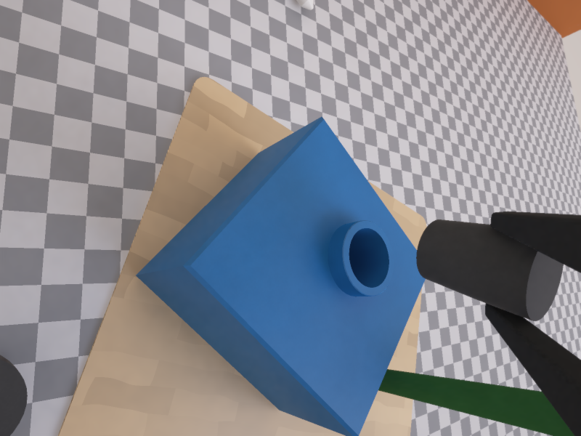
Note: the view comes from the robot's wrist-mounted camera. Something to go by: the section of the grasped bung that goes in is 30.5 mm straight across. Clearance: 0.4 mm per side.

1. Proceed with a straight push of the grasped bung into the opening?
No. Tilt the grasped bung's rear end 19° toward the top of the picture, pivoting on its leading end. Then guide it straight in.
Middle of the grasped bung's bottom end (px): (434, 249)
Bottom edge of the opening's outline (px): (374, 287)
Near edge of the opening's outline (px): (349, 259)
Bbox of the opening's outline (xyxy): [349, 228, 389, 287]
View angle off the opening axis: 50°
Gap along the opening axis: 37.5 mm
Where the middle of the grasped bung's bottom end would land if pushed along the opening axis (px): (370, 257)
